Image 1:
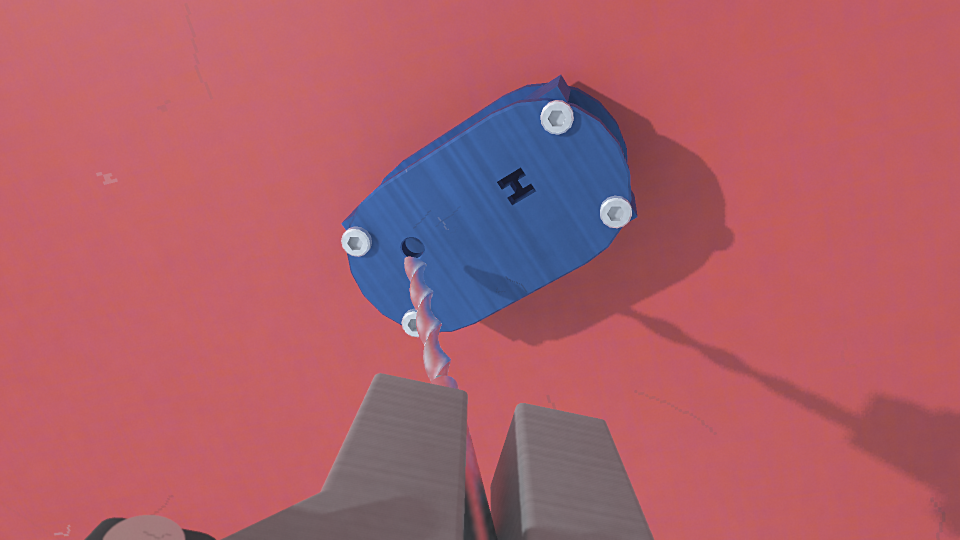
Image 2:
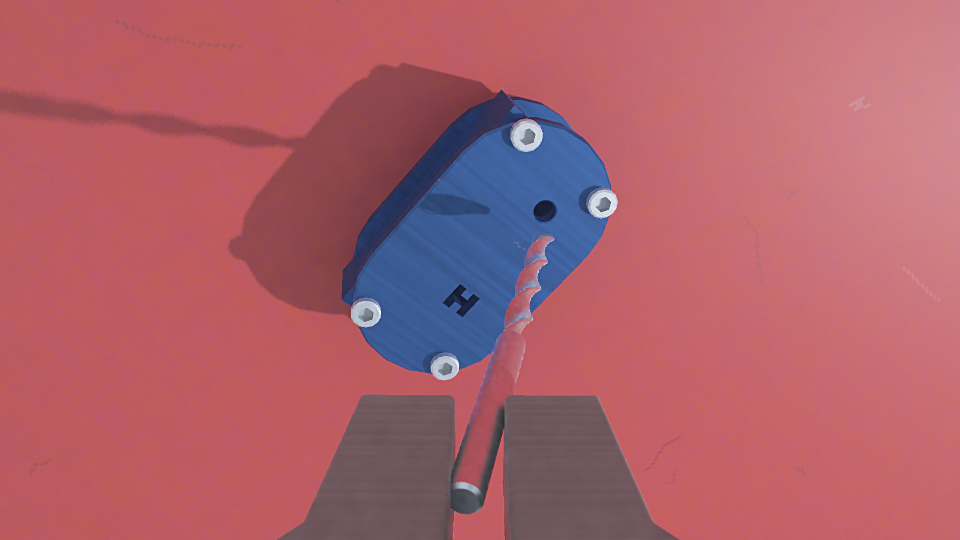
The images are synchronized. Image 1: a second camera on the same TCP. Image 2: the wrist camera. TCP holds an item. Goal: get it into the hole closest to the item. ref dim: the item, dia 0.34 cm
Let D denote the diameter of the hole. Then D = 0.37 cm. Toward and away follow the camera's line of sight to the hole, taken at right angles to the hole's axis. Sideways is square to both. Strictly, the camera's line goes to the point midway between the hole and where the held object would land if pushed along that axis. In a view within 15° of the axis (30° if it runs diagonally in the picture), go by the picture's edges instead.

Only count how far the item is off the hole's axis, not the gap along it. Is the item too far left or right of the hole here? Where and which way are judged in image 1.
right
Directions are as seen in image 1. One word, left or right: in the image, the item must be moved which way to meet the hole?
left
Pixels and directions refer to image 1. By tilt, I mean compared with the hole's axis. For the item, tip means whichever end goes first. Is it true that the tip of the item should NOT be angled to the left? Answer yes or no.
yes
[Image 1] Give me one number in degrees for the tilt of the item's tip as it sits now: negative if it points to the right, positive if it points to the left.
+18°
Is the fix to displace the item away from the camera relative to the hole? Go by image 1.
Yes
